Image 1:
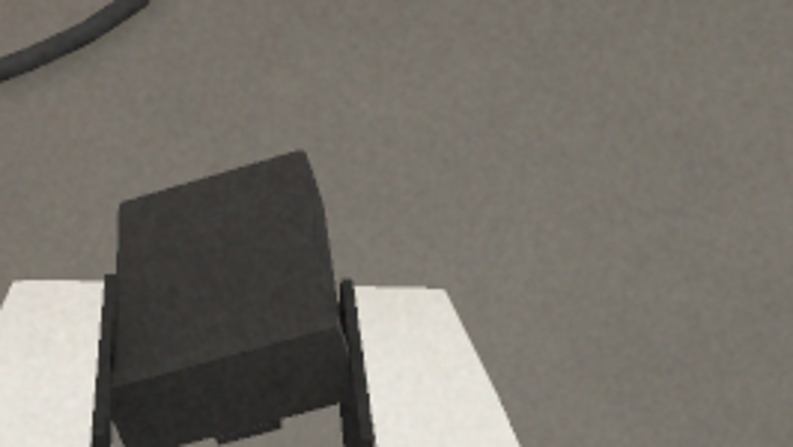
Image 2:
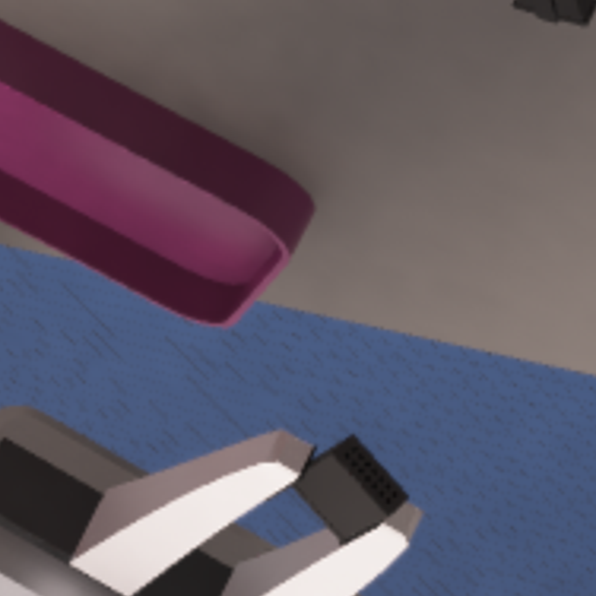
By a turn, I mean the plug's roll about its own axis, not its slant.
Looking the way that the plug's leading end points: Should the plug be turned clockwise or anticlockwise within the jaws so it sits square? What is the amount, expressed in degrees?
clockwise, 19.7°
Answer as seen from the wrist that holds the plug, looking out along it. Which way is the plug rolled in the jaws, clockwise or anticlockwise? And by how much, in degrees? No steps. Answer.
anticlockwise, 19.7°
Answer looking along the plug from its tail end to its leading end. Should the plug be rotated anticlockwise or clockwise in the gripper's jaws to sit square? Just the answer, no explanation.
clockwise
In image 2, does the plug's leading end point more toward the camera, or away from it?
toward
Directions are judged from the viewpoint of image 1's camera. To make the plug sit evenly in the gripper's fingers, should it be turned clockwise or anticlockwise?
clockwise
